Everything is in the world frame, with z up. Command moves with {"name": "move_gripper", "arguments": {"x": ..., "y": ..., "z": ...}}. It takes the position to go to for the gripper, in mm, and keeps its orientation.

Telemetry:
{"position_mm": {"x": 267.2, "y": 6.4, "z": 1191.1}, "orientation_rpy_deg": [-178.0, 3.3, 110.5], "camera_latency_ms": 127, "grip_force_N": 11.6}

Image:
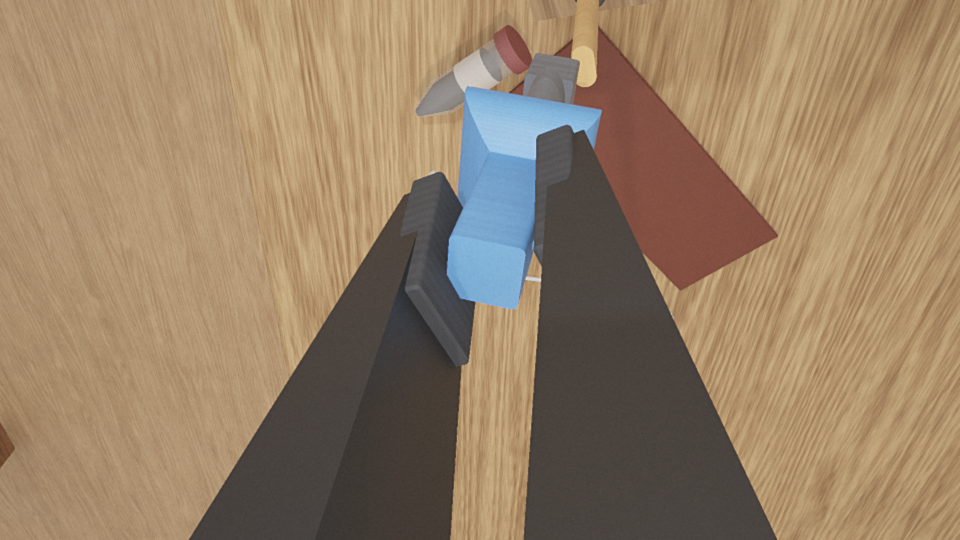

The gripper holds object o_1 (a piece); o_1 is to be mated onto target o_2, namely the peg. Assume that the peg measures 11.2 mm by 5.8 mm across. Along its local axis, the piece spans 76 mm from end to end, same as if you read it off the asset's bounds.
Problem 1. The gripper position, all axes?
{"x": 267.2, "y": 6.4, "z": 1191.1}
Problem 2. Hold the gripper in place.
{"name": "move_gripper", "arguments": {"x": 267.2, "y": 6.4, "z": 1191.1}}
